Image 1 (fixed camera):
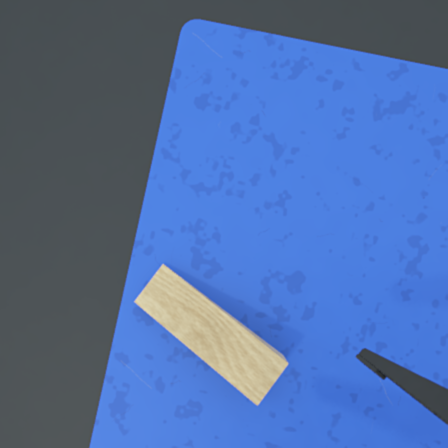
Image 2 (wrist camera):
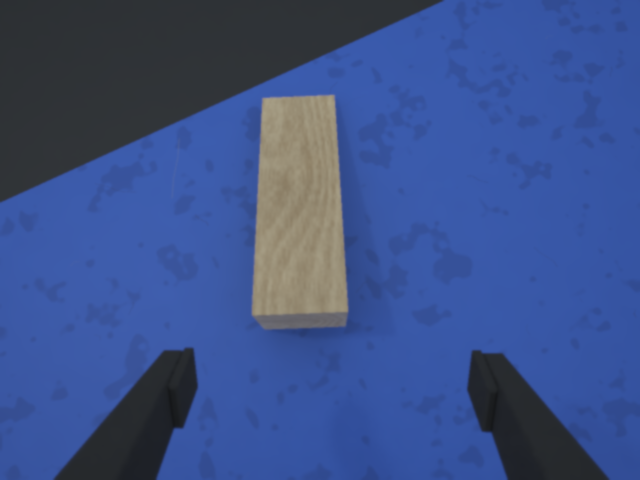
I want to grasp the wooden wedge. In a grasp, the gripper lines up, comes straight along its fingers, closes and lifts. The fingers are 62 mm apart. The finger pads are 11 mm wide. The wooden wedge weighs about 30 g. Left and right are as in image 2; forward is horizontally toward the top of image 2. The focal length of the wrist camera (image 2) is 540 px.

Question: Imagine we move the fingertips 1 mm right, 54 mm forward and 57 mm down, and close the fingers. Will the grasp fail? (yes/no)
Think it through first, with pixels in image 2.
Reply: Open fingertips: [247, 224] and [420, 224]
Their height above the table: 13 mm
Way in: clear.
The fingers overlap it by 24 mm from their tips.
Width at the pads: 29 mm
Once gripped, the pads press on it head-on.
Weight: about 30 g
Center of mass: [301, 229]
The pads can hold that.
Answer: no

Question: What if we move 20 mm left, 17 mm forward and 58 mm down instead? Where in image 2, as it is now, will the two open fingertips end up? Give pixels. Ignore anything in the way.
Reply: [181, 327] and [362, 329]

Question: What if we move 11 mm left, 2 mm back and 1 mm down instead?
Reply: [148, 376] and [419, 379]

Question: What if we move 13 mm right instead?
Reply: [254, 365] and [527, 367]

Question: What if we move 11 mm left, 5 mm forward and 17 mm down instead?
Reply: [171, 350] and [407, 352]
